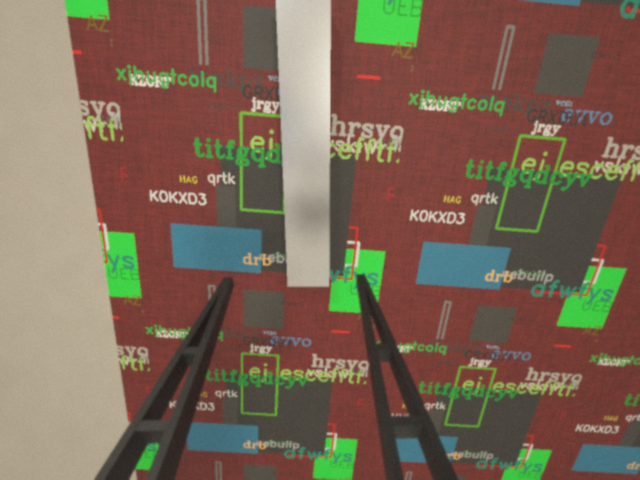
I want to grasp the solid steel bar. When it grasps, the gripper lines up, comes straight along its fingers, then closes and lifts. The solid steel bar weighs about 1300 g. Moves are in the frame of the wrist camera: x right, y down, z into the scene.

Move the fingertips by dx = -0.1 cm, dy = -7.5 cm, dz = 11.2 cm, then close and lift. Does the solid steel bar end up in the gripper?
Yes

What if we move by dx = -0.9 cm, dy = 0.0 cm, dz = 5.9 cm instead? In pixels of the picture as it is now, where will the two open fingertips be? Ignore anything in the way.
(248, 266) and (326, 264)

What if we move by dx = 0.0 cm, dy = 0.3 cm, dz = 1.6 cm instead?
(244, 282) and (351, 279)

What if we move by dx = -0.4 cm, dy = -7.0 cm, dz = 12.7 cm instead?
(276, 173) and (331, 171)

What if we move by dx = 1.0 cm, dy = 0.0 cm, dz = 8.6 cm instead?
(287, 262) and (354, 260)
